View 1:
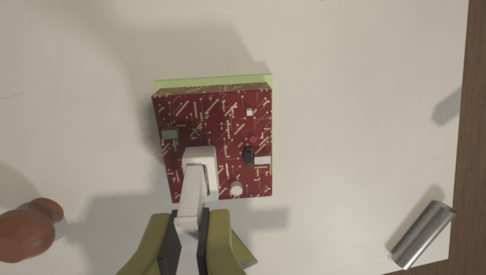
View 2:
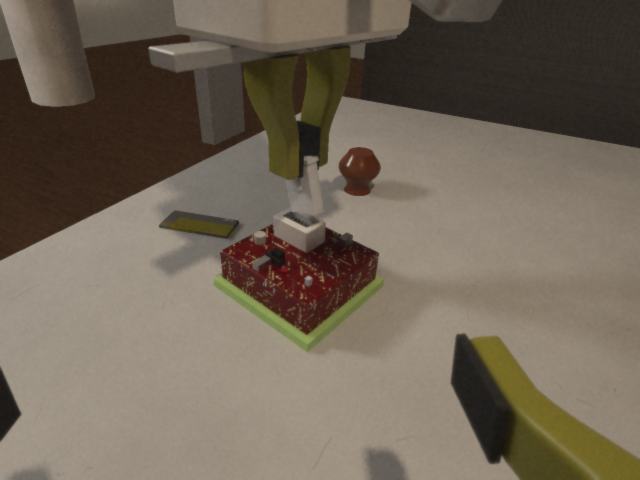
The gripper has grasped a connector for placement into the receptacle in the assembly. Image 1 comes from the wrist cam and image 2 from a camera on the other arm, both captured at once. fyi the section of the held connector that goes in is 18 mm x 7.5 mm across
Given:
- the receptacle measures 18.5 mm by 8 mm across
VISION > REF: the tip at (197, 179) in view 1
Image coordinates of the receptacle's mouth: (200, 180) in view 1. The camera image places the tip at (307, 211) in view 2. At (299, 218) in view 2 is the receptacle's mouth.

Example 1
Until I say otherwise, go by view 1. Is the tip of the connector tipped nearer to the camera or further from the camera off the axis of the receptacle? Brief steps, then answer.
If it were straight, the connector would be seen about 33° from end-on
It's seen about 47° from end-on
Its back end leans 47 - 33 = 14° further from the camera, so its tip points nearer to the camera
Answer: nearer

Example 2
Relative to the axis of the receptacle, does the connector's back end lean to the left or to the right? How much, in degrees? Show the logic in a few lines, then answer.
Tip at (197, 179)
20 mm back along its center line: (192, 215)
If it were straight, that would be at (191, 206)
The difference has a component of 2.8 px to the right
At about 2.54 px/mm, that's 2.8 / 2.54 = 1.1 mm
Its back end leans asin(1.1 / 20) = 3° that way, so its tip points to the left
Answer: right, 3°

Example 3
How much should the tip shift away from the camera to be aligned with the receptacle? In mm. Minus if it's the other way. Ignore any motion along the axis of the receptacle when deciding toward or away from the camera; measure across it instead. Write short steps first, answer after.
View 1: tip at (197, 179), receptacle at (200, 180)
View 2: tip at (307, 211), receptacle at (299, 218)
Let g be the gap along the axis, d the offset away from view 1's camera, and s the offset to the right in view 1
s ≈ -1.8 mm
In view 1 it looks -0.6 mm out along the axis: 0.55 g + 0.83 d + 0.01 s = -0.6
In view 2 it looks 4.1 mm out along the axis: 0.86 g + 0.44 d - 0.27 s = 4.1
Solving: g = 6.9 mm, d = -5.3 mm
Answer: 5.3

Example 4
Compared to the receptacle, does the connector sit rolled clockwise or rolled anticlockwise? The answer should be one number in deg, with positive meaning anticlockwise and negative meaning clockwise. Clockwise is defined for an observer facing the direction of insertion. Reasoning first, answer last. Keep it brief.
Across its tip, its midline runs from (189, 179) to (205, 178)
Matched to the receptacle, that would run from (189, 179) to (205, 178)
So it's rolled about 0°
Answer: 0

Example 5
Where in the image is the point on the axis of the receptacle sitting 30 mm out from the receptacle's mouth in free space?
(192, 223)

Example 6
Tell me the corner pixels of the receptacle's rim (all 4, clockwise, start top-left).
(190, 165), (206, 164), (210, 195), (194, 196)

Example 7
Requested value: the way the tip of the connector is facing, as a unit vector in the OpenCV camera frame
[-0.05, -0.61, 0.79]

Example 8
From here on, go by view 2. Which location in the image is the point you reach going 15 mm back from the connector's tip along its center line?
(303, 184)

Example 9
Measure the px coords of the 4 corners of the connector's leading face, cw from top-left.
(290, 211), (300, 207), (324, 211), (315, 216)

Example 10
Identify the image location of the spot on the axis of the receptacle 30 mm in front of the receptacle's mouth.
(300, 168)

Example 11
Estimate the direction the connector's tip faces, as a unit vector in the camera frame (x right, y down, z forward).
[0.14, 0.91, 0.38]

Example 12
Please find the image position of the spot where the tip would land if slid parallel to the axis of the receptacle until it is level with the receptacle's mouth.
(307, 222)

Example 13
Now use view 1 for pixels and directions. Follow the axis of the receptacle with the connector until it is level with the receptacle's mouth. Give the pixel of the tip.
(198, 171)

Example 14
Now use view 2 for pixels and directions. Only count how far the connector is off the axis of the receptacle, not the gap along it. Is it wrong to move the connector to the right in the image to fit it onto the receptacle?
Yes

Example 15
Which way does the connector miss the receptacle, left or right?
right
